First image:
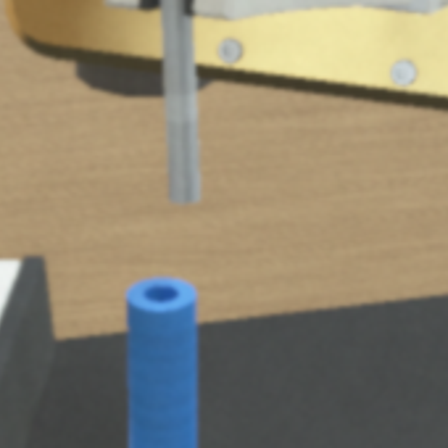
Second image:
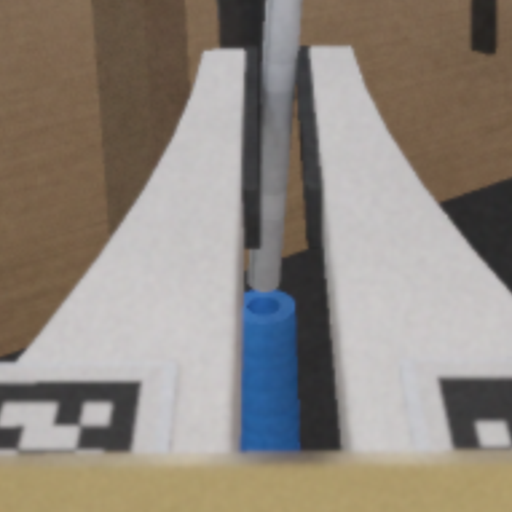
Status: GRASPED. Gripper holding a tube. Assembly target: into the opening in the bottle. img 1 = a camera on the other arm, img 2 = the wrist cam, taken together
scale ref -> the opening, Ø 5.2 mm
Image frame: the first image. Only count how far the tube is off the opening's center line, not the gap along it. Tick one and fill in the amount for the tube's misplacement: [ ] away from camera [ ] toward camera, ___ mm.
Away from camera, 10 mm

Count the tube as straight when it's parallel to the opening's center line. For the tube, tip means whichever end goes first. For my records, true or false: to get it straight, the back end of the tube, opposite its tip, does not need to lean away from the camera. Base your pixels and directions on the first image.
True

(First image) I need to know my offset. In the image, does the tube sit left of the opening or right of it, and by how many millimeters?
Right of it, 4 mm

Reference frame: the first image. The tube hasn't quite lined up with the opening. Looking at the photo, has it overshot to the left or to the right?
It has overshot to the right.

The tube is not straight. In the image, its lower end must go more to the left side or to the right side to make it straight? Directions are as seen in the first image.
left
